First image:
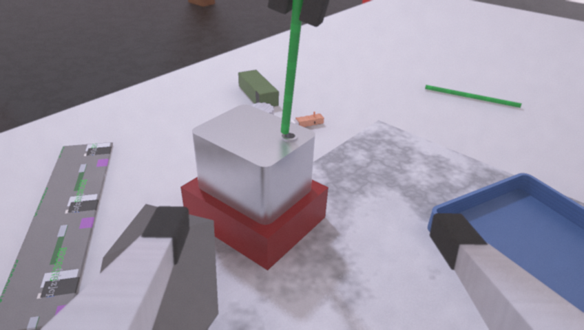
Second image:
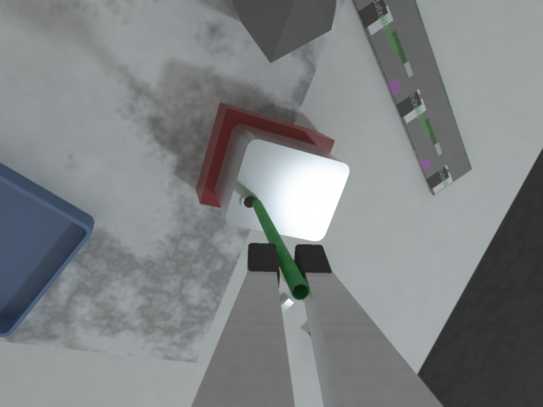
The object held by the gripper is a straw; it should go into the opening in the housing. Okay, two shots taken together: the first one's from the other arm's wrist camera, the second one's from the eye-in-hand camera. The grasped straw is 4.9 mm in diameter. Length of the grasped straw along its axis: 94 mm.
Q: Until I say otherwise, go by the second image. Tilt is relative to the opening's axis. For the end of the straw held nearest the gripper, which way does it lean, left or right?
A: left
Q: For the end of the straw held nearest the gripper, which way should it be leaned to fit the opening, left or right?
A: right
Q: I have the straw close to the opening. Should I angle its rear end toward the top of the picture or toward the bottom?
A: Bottom
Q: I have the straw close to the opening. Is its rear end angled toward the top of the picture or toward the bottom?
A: Top
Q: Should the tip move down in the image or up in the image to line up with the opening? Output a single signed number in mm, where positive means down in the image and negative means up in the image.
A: -0.7
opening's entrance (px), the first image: (289, 135)
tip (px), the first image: (284, 131)
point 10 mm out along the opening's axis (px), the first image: (290, 120)
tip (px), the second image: (256, 203)
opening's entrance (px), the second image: (249, 202)
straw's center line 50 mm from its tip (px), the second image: (273, 237)
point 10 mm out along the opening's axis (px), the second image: (254, 209)
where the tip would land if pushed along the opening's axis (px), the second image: (256, 202)
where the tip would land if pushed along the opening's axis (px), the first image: (284, 133)
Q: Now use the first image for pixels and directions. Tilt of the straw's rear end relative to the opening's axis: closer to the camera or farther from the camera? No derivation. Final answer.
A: closer
